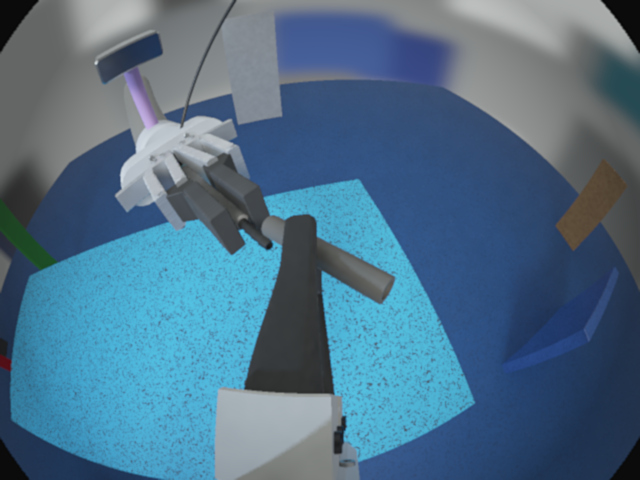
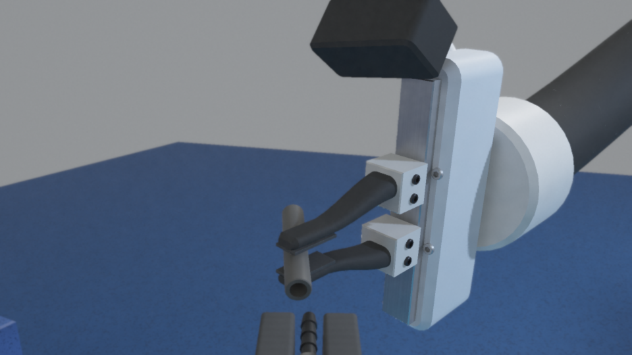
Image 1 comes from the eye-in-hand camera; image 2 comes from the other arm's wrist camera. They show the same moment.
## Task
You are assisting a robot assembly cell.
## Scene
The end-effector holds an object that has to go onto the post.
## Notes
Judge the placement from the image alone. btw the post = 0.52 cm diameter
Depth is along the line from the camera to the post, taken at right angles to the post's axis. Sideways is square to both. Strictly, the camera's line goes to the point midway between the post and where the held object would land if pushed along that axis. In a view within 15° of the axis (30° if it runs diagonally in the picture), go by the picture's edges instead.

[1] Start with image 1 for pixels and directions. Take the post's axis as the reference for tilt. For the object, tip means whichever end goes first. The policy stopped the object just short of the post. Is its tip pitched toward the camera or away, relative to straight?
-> Its tip is pitched away from the camera.

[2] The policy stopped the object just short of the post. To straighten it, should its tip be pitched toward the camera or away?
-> Its tip should be pitched toward the camera.

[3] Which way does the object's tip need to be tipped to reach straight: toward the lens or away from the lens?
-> Toward the lens, by 3°.

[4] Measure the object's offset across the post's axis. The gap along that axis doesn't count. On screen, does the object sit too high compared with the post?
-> Yes

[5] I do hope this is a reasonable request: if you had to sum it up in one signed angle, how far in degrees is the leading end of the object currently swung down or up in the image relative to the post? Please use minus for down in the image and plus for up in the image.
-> -6°

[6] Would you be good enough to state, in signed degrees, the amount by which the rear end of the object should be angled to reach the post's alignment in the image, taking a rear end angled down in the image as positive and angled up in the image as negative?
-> +6°

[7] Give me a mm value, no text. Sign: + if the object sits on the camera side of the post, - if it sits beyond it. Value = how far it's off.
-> 7.8

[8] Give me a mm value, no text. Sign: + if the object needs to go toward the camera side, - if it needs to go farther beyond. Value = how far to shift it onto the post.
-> -7.8
